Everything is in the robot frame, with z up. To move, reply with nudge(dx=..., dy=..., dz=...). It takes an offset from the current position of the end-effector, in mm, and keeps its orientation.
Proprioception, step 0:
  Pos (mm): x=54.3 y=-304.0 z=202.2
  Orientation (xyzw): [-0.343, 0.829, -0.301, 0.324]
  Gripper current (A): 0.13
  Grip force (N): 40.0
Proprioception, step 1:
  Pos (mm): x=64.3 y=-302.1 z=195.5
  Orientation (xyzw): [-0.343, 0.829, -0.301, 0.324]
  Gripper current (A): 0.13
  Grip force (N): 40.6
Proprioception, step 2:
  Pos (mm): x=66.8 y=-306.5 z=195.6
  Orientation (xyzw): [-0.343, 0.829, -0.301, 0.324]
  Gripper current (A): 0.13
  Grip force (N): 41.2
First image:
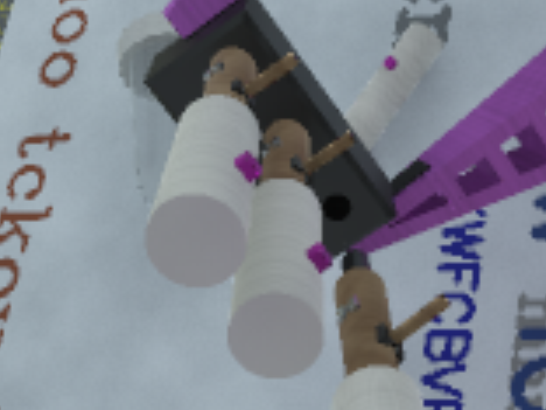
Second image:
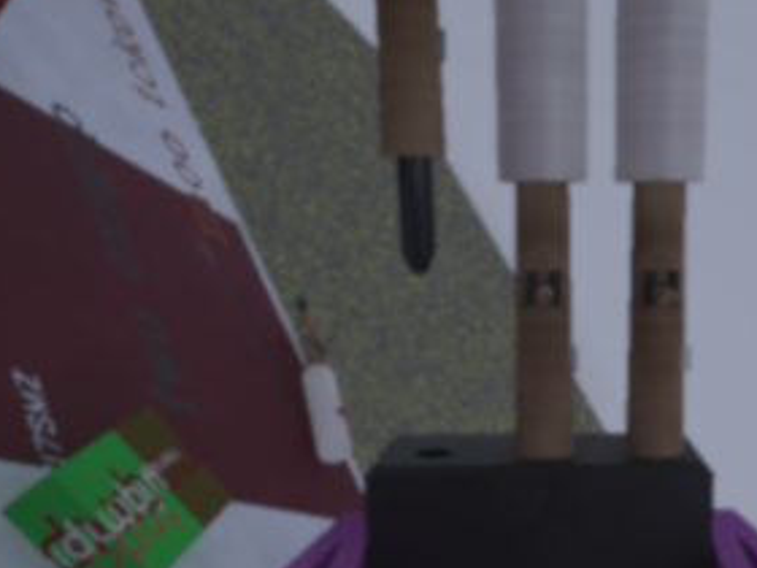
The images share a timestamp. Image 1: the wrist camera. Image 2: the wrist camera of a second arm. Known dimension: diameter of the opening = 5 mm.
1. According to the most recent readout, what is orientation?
[-0.343, 0.829, -0.301, 0.324]
